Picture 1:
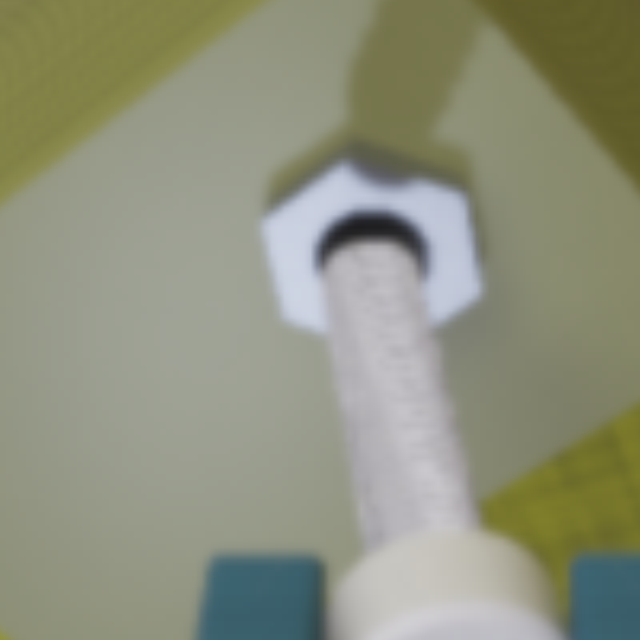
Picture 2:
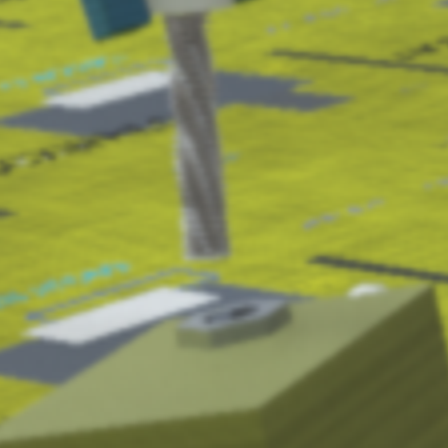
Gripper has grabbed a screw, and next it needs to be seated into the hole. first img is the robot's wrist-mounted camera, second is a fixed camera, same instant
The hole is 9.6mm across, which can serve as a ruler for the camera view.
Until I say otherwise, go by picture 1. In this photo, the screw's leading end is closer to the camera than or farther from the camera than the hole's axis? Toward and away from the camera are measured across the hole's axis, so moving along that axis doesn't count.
closer
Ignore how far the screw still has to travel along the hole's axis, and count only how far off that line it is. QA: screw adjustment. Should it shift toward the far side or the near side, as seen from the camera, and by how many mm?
Far side, 4 mm
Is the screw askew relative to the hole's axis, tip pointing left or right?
left
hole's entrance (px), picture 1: (372, 259)
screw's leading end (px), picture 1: (370, 283)
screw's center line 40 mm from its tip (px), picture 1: (443, 633)
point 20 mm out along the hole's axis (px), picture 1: (366, 409)
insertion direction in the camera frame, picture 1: [0.00, -0.67, 0.75]
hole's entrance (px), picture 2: (231, 314)
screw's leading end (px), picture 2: (208, 257)
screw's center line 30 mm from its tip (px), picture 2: (190, 66)
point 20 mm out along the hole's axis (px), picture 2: (203, 191)
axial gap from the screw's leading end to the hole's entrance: 9 mm
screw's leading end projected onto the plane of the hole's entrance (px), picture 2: (220, 312)
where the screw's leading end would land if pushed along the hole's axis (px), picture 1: (373, 218)
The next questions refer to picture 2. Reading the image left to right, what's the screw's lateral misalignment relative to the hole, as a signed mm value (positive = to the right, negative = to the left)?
-2 mm
